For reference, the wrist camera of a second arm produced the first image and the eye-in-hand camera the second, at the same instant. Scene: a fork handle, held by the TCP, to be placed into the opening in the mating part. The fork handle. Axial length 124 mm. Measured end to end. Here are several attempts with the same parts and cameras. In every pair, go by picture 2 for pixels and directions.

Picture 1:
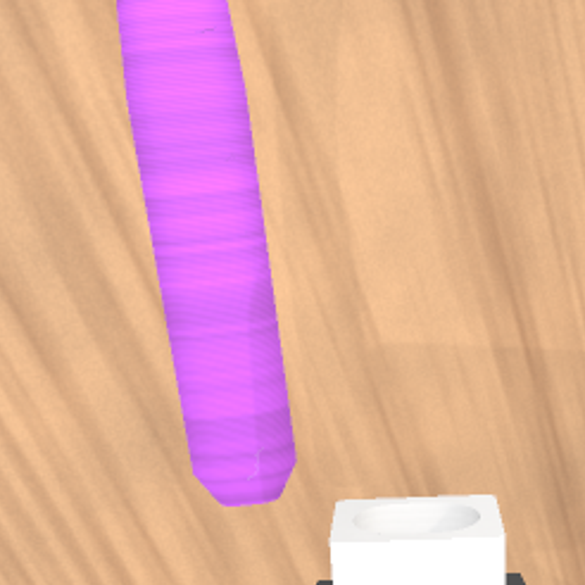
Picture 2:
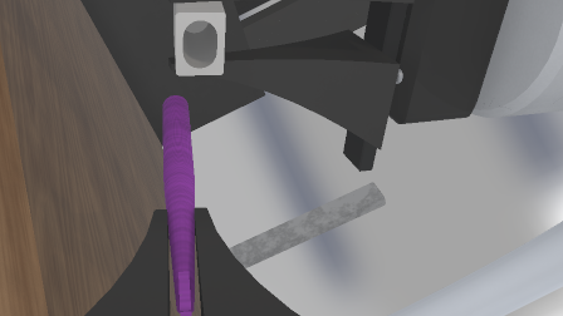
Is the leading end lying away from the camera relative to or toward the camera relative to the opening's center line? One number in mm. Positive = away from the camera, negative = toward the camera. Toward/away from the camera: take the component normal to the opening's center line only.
18.7
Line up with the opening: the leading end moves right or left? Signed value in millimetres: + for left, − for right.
-9.4
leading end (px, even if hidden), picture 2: (175, 107)

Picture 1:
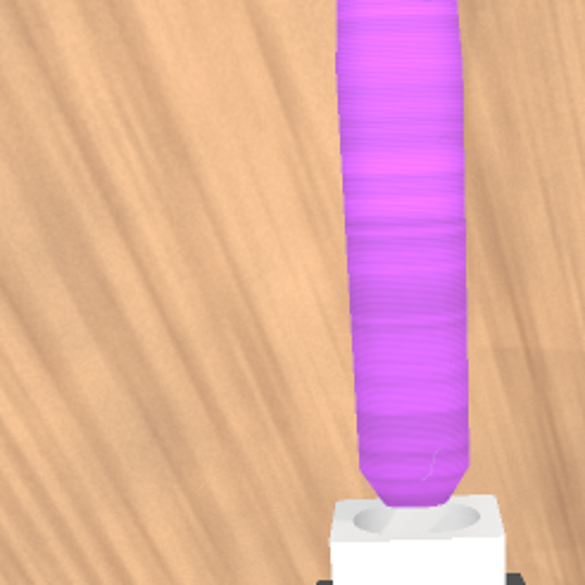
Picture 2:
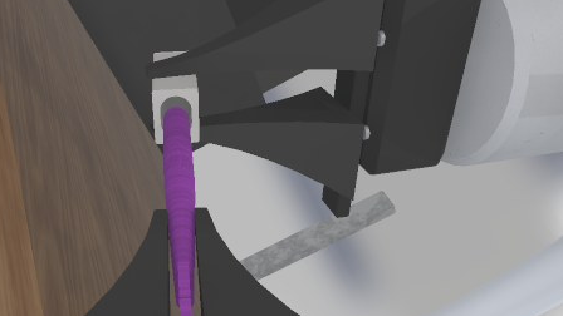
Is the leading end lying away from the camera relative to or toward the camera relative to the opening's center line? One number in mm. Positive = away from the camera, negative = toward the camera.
0.0
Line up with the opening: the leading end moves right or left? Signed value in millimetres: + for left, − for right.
0.0
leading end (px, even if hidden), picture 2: (176, 119)
